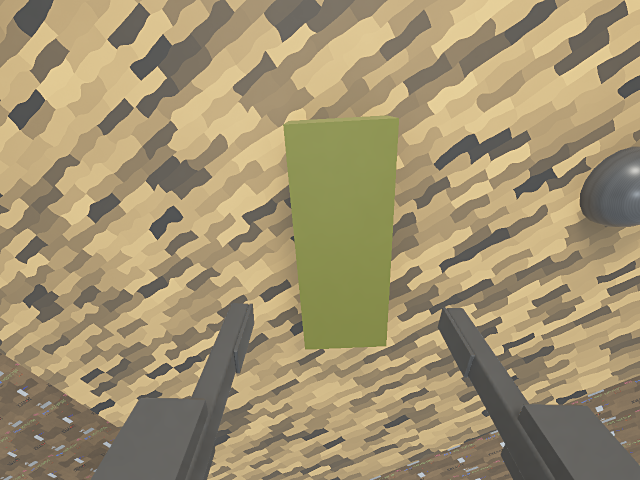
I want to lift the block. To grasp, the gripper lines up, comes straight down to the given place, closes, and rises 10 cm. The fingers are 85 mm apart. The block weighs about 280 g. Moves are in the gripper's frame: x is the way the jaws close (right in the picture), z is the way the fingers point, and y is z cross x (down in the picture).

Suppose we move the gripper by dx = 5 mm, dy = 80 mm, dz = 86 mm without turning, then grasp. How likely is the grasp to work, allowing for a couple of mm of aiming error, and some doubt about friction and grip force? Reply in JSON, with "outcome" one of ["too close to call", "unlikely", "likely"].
{"outcome": "likely"}

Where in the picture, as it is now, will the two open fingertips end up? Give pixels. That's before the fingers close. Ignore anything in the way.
(286, 323) and (388, 325)

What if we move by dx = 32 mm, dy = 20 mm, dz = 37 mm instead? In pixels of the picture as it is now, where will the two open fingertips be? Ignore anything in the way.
(322, 301) and (463, 304)

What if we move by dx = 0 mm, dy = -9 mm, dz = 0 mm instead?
(252, 297) and (443, 301)

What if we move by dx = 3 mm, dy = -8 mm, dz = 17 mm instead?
(266, 278) and (436, 282)

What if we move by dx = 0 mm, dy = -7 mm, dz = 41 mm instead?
(267, 256) and (416, 260)

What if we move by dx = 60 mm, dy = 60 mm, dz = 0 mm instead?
(372, 404) and (527, 406)

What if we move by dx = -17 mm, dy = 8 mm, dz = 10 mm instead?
(223, 312) and (395, 316)

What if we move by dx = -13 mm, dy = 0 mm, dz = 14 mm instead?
(232, 294) and (402, 298)

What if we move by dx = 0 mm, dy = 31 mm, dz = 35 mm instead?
(268, 317) and (408, 320)
